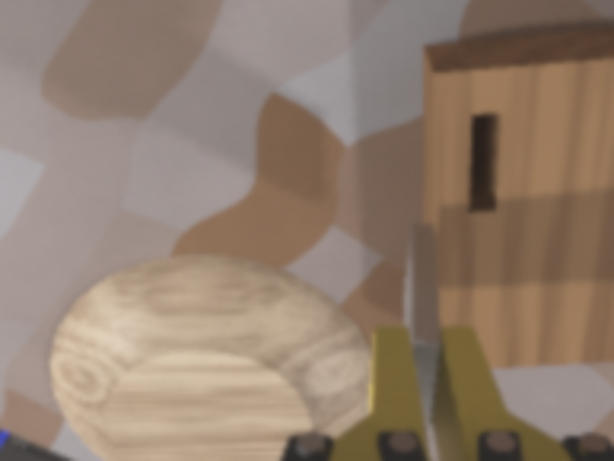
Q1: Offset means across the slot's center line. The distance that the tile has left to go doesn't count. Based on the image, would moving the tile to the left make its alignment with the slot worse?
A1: Yes
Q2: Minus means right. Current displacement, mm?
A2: 20.7 mm
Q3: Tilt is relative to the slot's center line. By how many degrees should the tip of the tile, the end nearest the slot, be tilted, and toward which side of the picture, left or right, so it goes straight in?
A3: 5° to the left
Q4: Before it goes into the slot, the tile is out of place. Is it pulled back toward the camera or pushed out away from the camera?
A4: Pushed out
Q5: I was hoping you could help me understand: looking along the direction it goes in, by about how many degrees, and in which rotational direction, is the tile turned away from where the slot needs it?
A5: 5° clockwise
